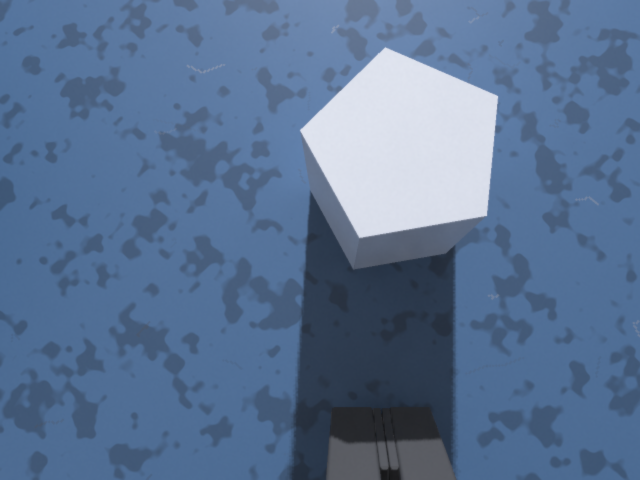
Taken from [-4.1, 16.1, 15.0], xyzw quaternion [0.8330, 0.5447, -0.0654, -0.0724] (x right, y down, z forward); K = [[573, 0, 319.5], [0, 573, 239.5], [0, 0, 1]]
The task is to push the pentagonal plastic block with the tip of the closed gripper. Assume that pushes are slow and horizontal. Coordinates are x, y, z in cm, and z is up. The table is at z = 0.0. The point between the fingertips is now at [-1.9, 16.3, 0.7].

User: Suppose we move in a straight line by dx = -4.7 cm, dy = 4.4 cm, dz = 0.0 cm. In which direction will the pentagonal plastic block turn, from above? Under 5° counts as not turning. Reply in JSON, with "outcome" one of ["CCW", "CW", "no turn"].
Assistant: {"outcome": "CCW"}

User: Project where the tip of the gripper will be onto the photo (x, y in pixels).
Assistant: [460, 186]

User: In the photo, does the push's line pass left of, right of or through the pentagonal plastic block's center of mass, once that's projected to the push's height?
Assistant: Right of it
